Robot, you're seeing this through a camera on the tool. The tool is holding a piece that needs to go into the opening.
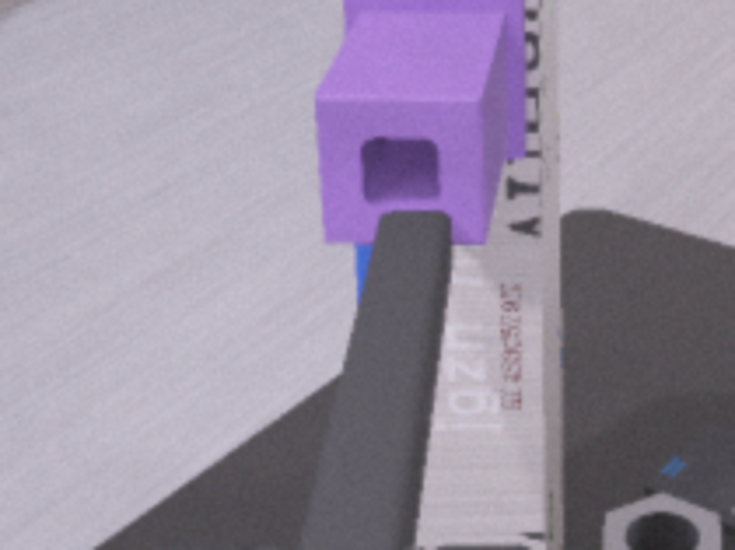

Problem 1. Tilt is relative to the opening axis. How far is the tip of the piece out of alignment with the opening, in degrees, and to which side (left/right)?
3 degrees, left
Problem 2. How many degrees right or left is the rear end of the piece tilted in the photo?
3° right.
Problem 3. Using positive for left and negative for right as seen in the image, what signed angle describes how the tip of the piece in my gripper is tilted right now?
3°
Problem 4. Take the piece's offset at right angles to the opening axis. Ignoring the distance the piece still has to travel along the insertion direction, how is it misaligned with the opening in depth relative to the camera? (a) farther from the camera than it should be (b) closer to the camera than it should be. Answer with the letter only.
a
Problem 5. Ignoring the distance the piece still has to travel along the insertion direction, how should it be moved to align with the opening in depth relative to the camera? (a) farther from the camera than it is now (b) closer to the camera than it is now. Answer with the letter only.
b
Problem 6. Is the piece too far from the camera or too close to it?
Too far from the camera, by 6.9 mm.
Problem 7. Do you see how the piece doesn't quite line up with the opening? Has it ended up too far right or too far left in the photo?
It's ended up too far right.
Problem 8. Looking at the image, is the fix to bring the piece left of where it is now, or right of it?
The fix is to bring it left.
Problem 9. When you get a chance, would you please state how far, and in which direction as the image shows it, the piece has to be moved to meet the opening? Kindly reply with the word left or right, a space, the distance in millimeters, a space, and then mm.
left 3.8 mm
